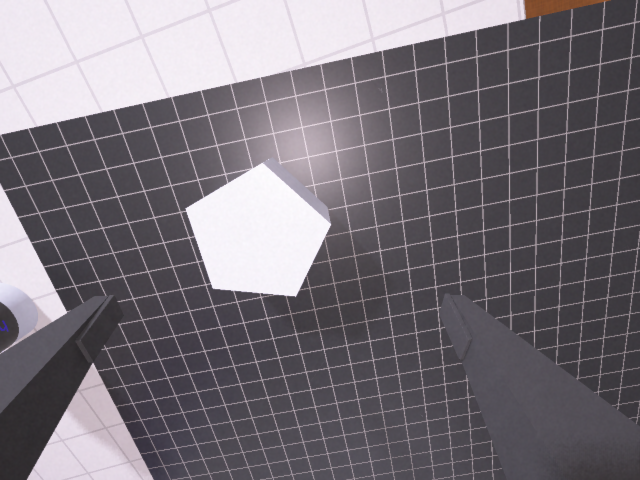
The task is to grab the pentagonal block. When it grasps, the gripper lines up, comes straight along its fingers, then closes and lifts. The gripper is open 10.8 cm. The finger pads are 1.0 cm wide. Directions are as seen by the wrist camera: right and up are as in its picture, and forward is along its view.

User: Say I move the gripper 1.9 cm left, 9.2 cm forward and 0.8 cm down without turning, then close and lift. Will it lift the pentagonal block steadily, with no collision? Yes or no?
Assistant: No

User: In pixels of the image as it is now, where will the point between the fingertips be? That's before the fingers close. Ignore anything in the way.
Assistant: (268, 286)
